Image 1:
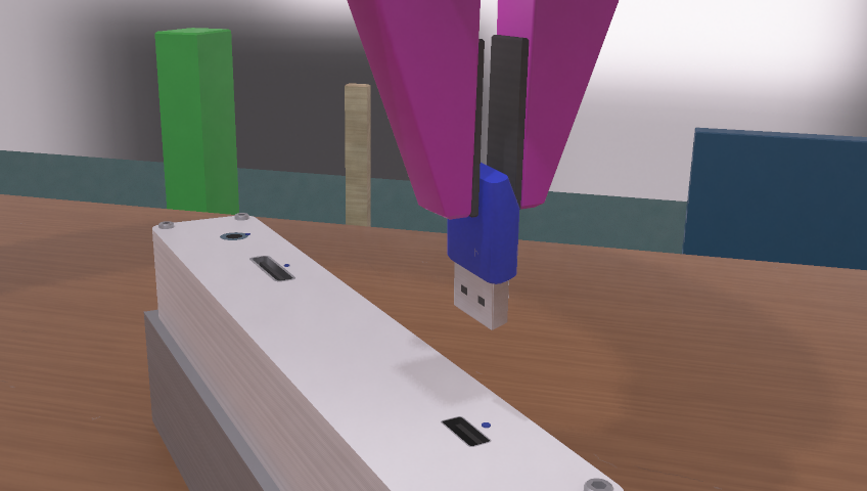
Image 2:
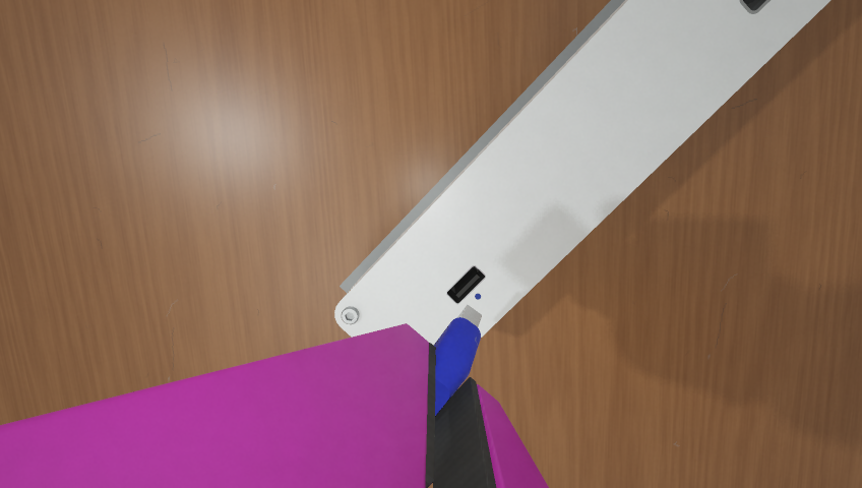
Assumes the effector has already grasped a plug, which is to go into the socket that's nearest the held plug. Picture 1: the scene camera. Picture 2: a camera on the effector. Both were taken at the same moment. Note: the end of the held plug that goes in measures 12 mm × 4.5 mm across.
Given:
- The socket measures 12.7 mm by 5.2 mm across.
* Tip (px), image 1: [480, 314]
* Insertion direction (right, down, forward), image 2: [0.02, -0.15, 0.99]
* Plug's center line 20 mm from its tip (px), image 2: [442, 367]
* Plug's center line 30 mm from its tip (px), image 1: [483, 185]
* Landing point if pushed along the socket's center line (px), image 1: [475, 440]
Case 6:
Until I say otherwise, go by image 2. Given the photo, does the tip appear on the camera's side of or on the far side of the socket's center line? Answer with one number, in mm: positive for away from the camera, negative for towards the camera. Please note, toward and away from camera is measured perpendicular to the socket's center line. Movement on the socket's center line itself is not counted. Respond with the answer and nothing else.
2
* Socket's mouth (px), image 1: [465, 431]
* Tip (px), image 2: [461, 327]
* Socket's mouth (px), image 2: [465, 284]
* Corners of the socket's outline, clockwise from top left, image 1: [441, 421], [460, 416], [490, 441], [470, 446]
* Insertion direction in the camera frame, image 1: [-0.02, 0.96, 0.29]
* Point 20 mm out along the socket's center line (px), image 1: [468, 348]
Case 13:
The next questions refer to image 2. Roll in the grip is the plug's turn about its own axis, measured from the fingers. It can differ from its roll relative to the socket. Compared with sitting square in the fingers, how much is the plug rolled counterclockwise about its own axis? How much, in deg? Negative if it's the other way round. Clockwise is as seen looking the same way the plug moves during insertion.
9
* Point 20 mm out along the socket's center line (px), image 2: [471, 303]
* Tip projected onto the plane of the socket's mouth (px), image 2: [455, 294]
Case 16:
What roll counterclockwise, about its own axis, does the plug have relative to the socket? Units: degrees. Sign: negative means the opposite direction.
10
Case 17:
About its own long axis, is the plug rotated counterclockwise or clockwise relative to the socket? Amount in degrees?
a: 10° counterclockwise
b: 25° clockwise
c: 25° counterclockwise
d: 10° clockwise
a
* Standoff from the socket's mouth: 29 mm
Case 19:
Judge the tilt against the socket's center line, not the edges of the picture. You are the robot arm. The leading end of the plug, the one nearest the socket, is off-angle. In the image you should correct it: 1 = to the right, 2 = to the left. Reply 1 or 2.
2
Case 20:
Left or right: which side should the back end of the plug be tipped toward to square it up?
Right
